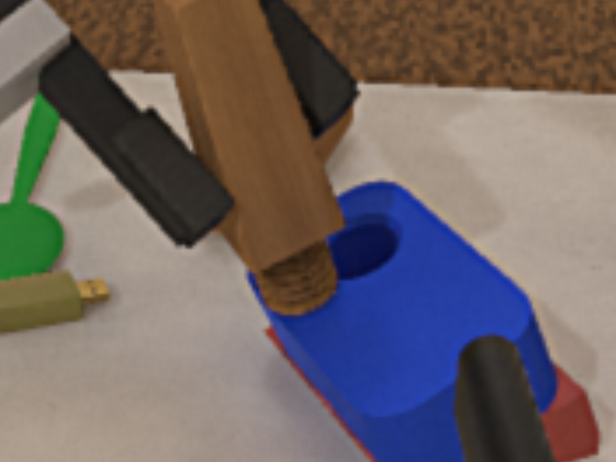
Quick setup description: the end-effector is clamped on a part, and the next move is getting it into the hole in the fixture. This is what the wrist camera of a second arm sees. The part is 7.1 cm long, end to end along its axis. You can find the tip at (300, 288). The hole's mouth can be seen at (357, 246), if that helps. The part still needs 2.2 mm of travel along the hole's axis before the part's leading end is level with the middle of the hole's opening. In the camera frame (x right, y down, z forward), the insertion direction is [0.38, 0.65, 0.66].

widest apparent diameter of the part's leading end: 73 px
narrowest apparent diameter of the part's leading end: 48 px
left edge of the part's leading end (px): (266, 301)
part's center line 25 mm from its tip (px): (268, 192)
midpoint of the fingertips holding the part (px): (274, 172)
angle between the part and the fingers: 47°
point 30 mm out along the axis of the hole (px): (304, 131)
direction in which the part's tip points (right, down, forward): [0.26, 0.66, 0.71]
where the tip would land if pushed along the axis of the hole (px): (304, 296)
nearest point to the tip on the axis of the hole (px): (353, 238)
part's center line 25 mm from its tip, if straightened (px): (251, 194)
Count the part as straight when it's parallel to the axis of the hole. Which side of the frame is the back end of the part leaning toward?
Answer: Right
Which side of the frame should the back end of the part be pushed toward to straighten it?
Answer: Left
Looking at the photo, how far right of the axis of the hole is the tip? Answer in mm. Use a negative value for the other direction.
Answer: -13.8
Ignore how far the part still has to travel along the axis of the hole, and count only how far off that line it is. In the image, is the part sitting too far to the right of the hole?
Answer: No
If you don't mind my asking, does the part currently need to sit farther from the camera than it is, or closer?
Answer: farther
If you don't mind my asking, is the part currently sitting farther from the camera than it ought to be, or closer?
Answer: closer
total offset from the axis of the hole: 15.5 mm
